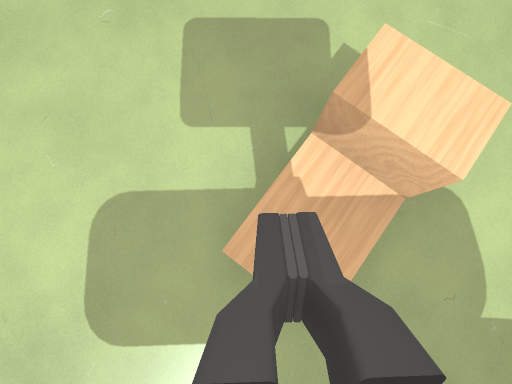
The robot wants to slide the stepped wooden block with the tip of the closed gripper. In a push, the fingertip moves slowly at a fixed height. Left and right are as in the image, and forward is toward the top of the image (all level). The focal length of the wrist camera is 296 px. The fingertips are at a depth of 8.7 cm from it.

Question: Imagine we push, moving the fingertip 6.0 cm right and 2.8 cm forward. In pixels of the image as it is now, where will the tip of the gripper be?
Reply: [474, 147]

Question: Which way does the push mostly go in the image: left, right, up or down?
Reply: right

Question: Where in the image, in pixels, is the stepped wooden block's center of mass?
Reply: [362, 161]

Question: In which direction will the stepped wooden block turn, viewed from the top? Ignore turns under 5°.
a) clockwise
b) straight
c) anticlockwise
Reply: c

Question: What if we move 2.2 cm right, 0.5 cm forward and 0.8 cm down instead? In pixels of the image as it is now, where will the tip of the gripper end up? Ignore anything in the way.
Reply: [350, 222]
